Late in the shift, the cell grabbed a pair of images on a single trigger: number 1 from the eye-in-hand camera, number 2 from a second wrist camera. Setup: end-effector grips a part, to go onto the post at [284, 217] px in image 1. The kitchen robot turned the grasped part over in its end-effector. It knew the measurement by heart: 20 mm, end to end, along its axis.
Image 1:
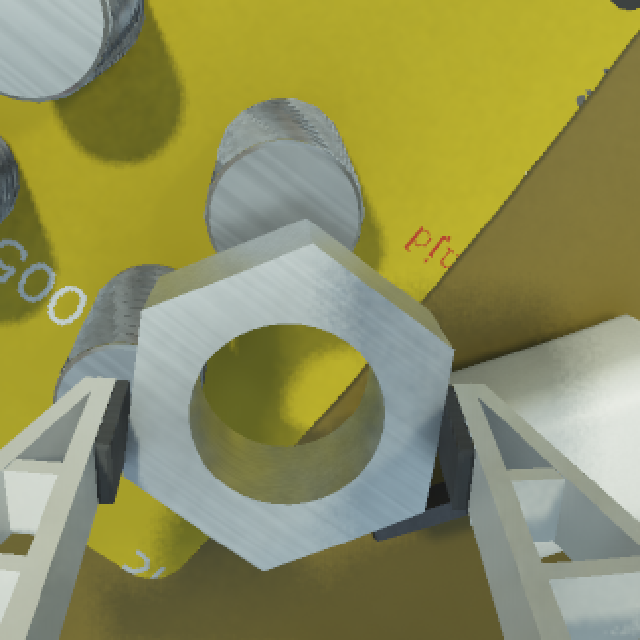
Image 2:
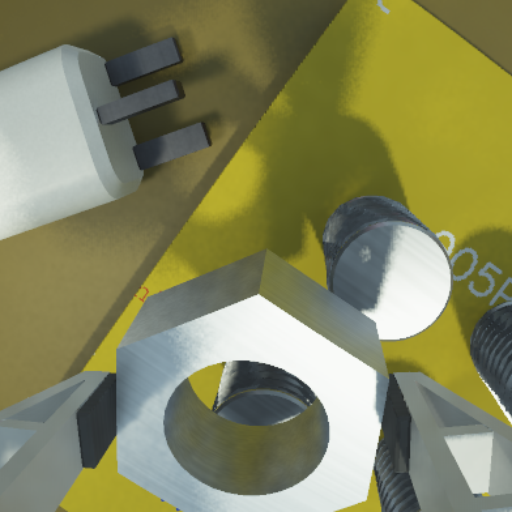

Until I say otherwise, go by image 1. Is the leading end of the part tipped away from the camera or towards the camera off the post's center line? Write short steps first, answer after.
If it were straight, the part would be seen about 24° from end-on
It's seen about 17° from end-on
Its tail end leans 24 - 17 = 7° towards the camera, so its leading end points away from the camera
So: away
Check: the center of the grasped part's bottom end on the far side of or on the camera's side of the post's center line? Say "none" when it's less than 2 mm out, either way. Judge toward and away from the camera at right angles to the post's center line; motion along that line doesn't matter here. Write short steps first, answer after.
Image 1: leading end at [284, 368], post at [284, 217]
Image 2: leading end at [255, 368], post at [264, 443]
Let g be the gap along the axis, d the offset away from image 1's camera, and s the offset to the right in image 1
s ≈ -0.7 mm
In image 1 it looks 21.8 mm out along the axis: 0.26 g + 0.96 d + 0.01 s = 21.8
In image 2 it looks -12.9 mm out along the axis: 0.47 g - 0.86 d + 0.17 s = -12.9
Solving: g = 9.6 mm, d = 20.1 mm
So: far side
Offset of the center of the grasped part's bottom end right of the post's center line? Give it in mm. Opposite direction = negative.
-0.7
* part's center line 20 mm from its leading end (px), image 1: [286, 416]
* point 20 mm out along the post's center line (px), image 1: [285, 258]
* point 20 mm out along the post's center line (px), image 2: [257, 497]
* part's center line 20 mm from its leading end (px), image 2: [246, 431]
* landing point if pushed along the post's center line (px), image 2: [259, 349]
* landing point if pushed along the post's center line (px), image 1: [283, 343]
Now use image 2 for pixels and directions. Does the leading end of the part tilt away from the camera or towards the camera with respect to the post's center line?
towards
